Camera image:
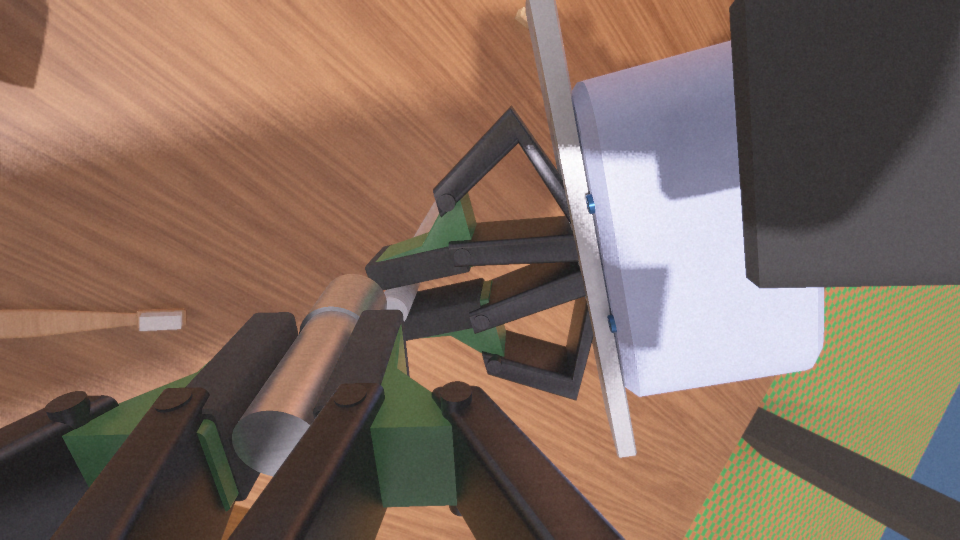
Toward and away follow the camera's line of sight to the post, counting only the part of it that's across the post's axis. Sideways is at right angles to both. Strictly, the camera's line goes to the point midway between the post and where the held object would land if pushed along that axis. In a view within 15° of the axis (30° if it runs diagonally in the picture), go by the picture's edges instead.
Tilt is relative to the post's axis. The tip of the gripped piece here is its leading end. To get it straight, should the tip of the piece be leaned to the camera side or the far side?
Lean it 2° to the far side.

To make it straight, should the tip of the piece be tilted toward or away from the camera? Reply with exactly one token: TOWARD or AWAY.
AWAY

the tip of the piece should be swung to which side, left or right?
right

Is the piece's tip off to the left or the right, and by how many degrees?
The left, 3°

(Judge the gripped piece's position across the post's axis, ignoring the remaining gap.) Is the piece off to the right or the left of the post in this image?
The left

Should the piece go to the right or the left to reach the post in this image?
The right

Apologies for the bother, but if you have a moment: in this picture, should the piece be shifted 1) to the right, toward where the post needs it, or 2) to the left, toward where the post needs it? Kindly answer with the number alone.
1

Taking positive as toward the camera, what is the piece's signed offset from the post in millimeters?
+4.3 mm

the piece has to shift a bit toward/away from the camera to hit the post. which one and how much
away, 4.3 mm
